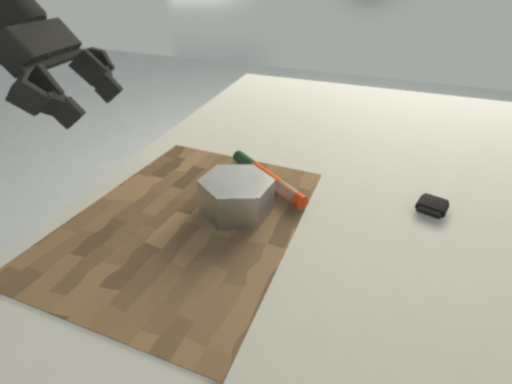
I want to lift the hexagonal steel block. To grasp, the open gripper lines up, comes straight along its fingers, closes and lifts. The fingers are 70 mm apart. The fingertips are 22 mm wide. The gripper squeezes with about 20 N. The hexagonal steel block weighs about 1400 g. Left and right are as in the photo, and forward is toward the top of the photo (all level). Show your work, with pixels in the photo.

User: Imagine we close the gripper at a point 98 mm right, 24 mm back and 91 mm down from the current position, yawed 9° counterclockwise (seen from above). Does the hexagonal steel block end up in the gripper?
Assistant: Open fingertips: [198, 182] and [190, 216]
Their height above the table: 13 mm
Way in: clear.
The fingers overlap it by 5 mm from their tips.
They meet a corner or a slope.
That's too steep for friction to hold.
Answer: No.
